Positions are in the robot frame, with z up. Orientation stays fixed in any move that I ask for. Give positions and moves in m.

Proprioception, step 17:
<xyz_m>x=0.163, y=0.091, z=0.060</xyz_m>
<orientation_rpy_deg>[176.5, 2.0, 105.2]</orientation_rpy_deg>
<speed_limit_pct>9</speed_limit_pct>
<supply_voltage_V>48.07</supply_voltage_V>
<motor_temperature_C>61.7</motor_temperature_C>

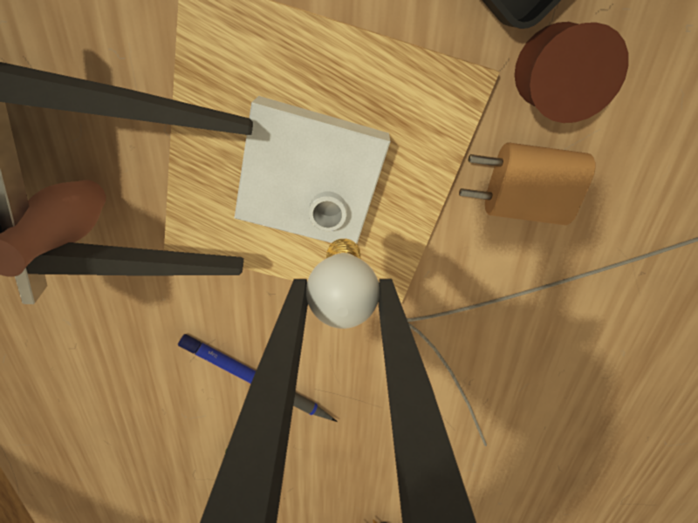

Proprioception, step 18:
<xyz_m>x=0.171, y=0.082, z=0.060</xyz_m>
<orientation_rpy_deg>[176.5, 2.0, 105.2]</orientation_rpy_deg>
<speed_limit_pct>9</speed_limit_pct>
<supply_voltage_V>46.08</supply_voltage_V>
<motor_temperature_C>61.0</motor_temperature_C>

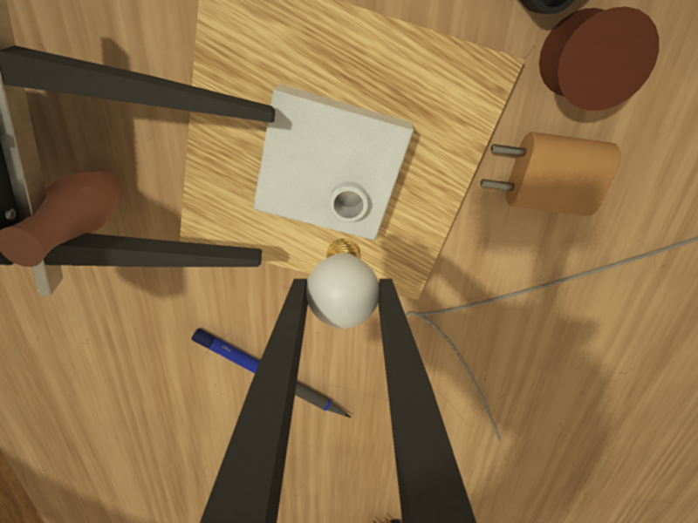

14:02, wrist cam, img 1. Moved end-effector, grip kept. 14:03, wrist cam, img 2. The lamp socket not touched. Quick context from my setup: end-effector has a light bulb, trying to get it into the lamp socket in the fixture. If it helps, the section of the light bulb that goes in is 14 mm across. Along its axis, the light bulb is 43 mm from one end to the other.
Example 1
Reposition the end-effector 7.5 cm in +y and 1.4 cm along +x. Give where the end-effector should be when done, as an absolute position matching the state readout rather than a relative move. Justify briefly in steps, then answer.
Now at x=0.171, y=0.082, z=0.060
Move by x=0.014, y=0.075, z=0.000
x: 0.171 + 0.014 = 0.185
y: 0.082 + 0.075 = 0.157
z: 0.060 + 0.000 = 0.060
So: x=0.185, y=0.157, z=0.060
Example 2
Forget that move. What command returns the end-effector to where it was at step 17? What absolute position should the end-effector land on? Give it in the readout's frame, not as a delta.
x=0.163, y=0.091, z=0.060
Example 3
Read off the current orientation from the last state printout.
[176.5, 2.0, 105.2]
